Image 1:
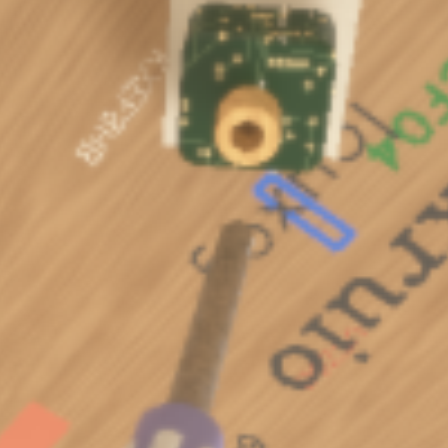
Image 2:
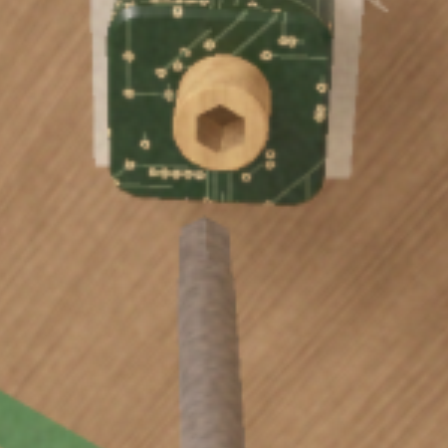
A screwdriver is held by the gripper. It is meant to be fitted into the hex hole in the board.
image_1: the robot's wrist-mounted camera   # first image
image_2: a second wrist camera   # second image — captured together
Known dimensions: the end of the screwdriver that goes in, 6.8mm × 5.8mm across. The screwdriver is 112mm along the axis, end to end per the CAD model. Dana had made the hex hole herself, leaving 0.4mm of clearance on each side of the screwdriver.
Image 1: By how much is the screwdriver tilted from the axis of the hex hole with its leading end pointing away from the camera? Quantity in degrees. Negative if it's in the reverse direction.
0
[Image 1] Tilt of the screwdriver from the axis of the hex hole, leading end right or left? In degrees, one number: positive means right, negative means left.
5
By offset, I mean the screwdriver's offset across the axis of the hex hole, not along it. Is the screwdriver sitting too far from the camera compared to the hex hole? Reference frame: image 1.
Yes
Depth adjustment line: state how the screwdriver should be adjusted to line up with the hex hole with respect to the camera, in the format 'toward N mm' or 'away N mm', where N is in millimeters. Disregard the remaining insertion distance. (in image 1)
toward 2.9 mm
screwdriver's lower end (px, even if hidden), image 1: (237, 234)
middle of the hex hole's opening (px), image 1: (247, 136)
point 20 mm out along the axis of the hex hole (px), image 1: (242, 185)
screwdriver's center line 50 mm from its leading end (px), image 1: (190, 401)
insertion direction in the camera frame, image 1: [0.12, -0.64, 0.76]
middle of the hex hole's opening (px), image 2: (220, 129)
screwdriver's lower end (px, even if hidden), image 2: (203, 239)
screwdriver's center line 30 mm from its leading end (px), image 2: (210, 384)
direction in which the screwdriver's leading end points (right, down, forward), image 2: [-0.03, -0.65, 0.76]
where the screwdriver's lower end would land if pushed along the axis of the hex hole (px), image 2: (220, 110)
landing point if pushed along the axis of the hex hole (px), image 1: (245, 149)
